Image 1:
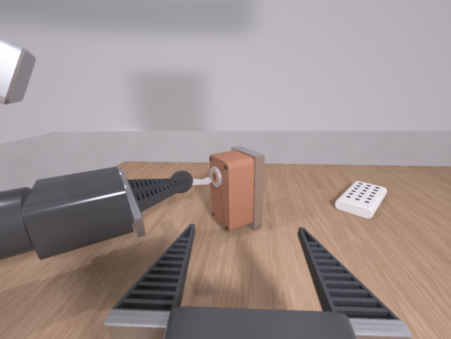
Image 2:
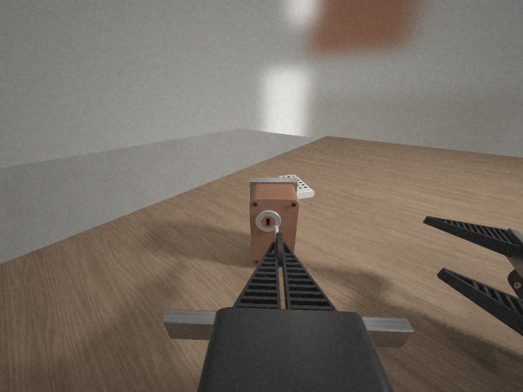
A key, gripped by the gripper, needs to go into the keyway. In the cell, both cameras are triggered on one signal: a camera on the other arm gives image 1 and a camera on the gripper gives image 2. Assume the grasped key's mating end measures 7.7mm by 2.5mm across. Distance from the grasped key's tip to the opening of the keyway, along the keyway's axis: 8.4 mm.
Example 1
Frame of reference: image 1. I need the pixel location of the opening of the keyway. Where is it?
(214, 177)
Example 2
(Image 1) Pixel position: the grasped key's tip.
(210, 180)
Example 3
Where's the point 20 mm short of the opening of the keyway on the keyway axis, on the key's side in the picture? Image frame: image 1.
(198, 180)
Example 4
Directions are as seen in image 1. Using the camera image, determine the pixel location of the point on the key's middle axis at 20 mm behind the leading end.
(194, 181)
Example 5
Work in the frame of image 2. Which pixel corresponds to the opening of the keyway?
(268, 222)
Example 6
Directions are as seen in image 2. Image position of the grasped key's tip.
(276, 227)
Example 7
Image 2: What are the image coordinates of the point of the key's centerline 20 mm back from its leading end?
(277, 238)
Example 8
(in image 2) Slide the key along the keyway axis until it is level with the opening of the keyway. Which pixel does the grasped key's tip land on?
(276, 221)
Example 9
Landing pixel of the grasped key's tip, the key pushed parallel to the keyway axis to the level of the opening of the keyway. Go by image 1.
(217, 178)
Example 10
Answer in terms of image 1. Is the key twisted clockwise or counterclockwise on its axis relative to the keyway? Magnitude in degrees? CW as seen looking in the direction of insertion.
Unclear from this view: somewhere between 13° clockwise and 22° counterclockwise. A closer look or another angle would help.
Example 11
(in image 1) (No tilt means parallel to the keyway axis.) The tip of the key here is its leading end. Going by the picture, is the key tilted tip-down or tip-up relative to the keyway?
tip-down
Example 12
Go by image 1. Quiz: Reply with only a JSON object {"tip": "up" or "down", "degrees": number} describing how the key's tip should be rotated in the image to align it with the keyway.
{"tip": "up", "degrees": 9}
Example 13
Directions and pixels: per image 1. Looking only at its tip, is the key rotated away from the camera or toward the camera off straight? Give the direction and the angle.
Away from the camera, 5°
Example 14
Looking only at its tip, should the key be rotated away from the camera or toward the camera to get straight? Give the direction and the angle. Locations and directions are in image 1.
Toward the camera, 5°
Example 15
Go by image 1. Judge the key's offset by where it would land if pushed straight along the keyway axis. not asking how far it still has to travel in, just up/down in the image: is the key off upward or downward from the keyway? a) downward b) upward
a
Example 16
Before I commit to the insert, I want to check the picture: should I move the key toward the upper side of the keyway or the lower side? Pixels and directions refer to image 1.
Move it toward the upper side in the picture.
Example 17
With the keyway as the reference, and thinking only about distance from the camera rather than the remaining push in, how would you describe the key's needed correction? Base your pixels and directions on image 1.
Further from the camera
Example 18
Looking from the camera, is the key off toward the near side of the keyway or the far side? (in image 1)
Near side
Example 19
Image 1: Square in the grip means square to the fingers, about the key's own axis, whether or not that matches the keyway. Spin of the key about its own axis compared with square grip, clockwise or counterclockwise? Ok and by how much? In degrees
Can't tell exactly from this view: somewhere between 19° clockwise and 15° counterclockwise. A closer look or another angle would help.
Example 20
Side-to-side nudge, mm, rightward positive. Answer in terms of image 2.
-7.5 mm
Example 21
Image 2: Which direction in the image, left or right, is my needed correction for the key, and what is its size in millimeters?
Left, 7.5 mm
